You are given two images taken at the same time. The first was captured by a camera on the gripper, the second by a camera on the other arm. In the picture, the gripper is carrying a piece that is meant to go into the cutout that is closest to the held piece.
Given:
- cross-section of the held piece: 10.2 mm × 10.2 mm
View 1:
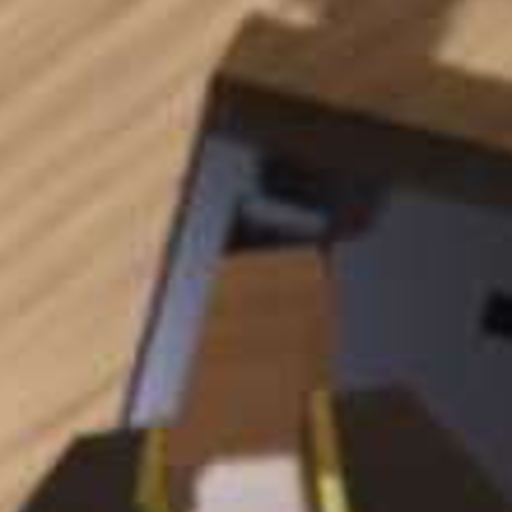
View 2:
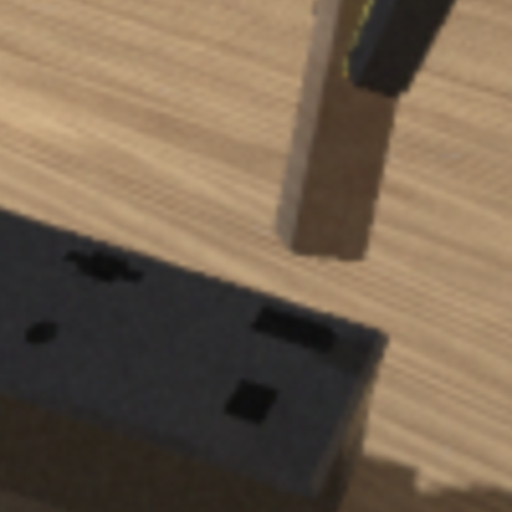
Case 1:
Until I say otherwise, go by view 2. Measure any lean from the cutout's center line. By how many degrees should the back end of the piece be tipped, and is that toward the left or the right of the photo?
4°, toward the right.
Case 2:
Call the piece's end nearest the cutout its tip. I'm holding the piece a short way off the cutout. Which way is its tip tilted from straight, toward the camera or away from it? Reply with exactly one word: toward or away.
toward
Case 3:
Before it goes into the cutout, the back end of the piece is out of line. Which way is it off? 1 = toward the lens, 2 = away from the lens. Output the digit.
2
